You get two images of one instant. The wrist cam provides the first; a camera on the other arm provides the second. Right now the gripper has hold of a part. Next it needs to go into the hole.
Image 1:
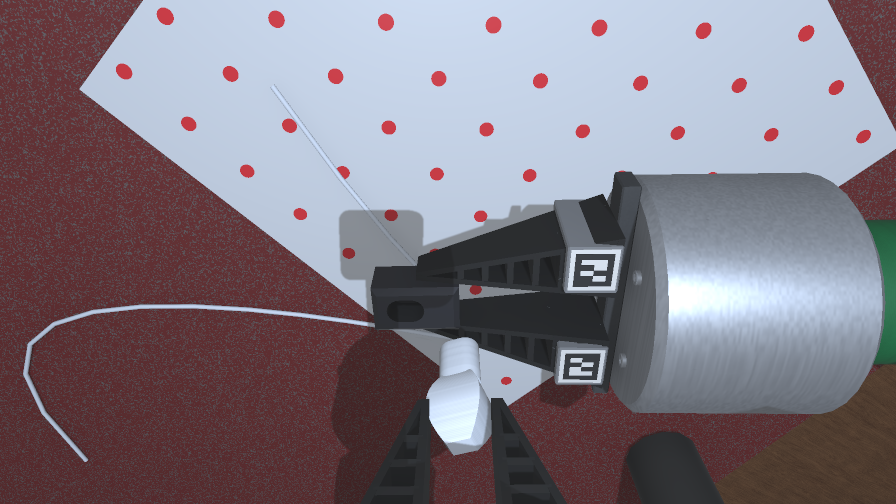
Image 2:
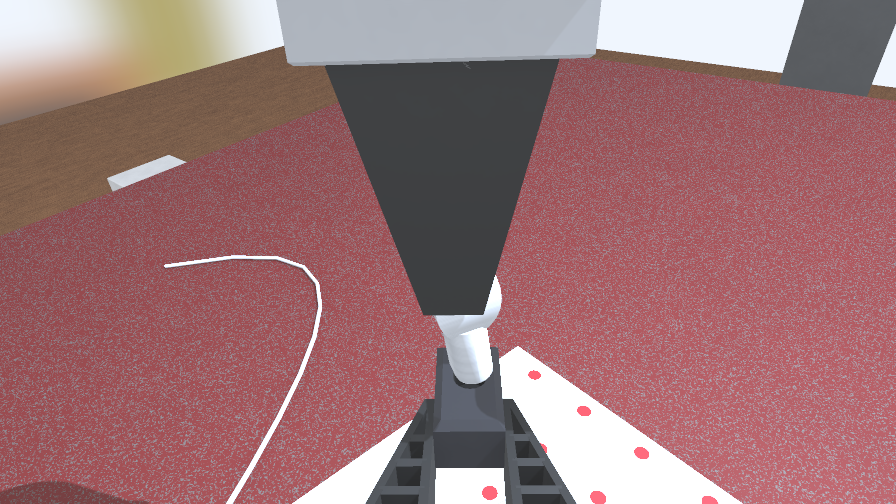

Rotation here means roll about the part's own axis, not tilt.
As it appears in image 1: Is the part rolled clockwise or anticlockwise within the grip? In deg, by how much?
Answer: Anticlockwise, 19°
